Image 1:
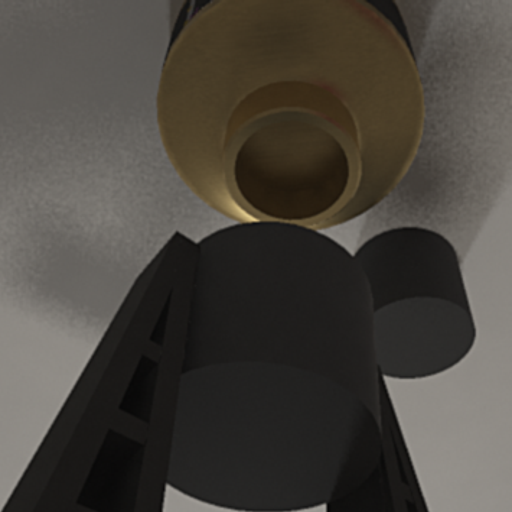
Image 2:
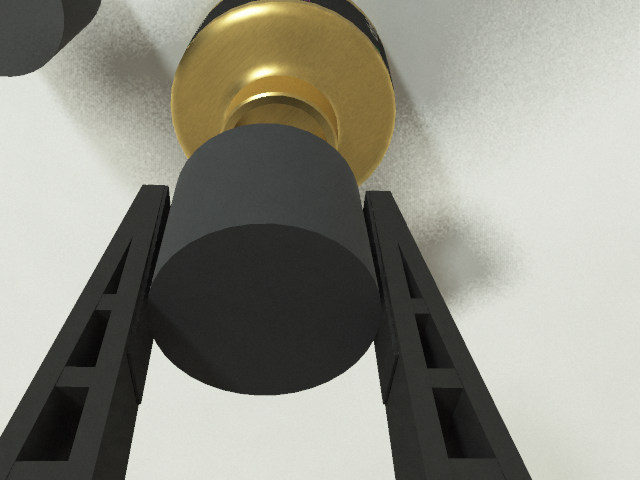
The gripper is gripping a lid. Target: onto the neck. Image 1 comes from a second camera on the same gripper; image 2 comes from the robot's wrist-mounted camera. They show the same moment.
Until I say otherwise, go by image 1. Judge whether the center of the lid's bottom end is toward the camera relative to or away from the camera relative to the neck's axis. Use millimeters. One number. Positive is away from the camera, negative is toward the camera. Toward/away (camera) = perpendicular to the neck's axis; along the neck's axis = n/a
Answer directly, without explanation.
4.0

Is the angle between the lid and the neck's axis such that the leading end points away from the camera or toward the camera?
Away

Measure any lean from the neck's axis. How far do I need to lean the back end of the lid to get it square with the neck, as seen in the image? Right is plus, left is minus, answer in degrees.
3°

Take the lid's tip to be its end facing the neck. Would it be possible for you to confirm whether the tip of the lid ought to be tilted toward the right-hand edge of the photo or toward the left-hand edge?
It ought to be tilted toward the left-hand edge.

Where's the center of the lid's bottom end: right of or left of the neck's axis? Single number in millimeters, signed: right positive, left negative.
-3.4

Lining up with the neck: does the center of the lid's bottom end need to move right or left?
Right
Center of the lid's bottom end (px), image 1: [272, 304]
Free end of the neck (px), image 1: [291, 173]
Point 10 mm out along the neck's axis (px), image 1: [292, 203]
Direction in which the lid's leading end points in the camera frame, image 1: [0.02, -0.70, 0.71]
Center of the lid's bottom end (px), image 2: [267, 206]
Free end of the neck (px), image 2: [278, 149]
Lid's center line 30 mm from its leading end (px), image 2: [265, 317]
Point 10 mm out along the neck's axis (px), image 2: [275, 170]
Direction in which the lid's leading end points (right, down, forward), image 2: [-0.05, -0.59, 0.81]
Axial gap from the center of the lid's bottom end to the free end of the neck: 33.3 mm
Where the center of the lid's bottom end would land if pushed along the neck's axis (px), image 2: [279, 129]
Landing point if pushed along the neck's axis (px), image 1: [274, 190]

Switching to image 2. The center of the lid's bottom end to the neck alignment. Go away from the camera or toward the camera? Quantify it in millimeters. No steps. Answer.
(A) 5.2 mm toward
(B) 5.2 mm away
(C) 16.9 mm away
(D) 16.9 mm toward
B

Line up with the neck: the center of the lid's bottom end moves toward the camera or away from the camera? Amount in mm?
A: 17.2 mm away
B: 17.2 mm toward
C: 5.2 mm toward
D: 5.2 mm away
D
